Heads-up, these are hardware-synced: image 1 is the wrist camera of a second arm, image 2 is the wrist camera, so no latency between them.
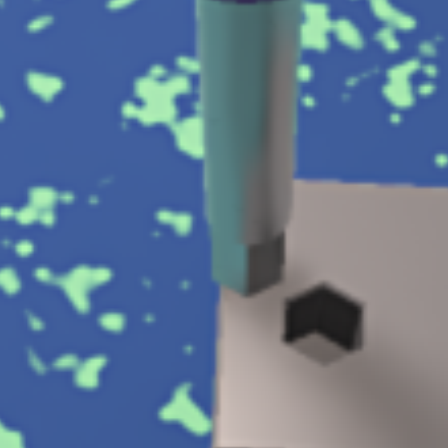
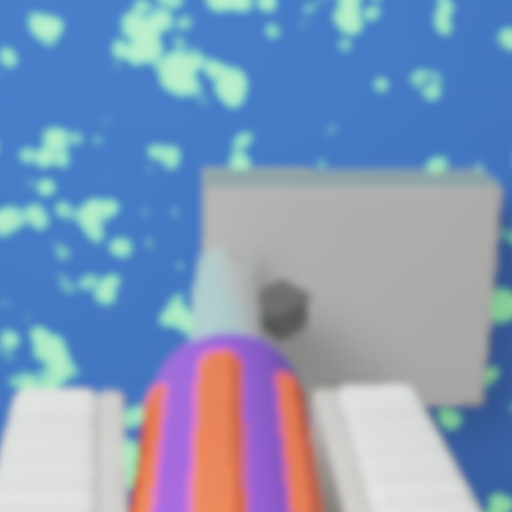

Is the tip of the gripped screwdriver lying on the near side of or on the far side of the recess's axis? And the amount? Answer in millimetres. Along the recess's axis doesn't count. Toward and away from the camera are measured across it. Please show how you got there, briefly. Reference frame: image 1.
Image 1: tip at (248,265), recess at (324,323)
Image 2: tip at (225,270), recess at (282,311)
Let g be the gap along the axis, d the offset away from image 1's camera, and s the offset to the right in image 1
s ≈ -8.6 mm
In image 1 it looks 4.0 mm out along the axis: 0.51 g + 0.86 d + 0.05 s = 4.0
In image 2 it looks -7.6 mm out along the axis: 0.35 g - 0.84 d + 0.41 s = -7.6
Solving: g = 0.3 mm, d = 5.0 mm
Final answer: 5.0 mm to the far side
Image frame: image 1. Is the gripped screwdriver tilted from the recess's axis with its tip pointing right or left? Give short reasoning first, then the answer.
Tip at (248,265)
30 mm back along its center line: (249,65)
If it were straight, that would be at (271,67)
The difference has a component of 22.5 px left
At about 12.22 px/mm, that's 22.5 / 12.22 = 1.8 mm
Its back end leans asin(1.8 / 30) = 3° that way, so its tip points right
Final answer: right
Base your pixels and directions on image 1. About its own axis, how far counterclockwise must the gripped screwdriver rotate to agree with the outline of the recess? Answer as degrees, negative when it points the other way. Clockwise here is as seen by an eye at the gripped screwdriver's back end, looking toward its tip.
0
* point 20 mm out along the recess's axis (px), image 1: (351,208)
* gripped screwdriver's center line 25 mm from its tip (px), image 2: (226,334)
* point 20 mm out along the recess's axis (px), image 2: (299,365)
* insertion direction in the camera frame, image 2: [0.03, -0.17, 0.98]
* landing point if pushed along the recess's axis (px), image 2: (225,270)
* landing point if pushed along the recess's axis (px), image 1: (248,267)
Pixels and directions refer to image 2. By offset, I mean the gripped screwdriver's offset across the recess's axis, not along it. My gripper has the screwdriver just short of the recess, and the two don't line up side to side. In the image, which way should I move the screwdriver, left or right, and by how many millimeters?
Right, 5.9 mm
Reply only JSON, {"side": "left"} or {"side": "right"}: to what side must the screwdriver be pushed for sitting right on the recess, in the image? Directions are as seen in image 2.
{"side": "right"}
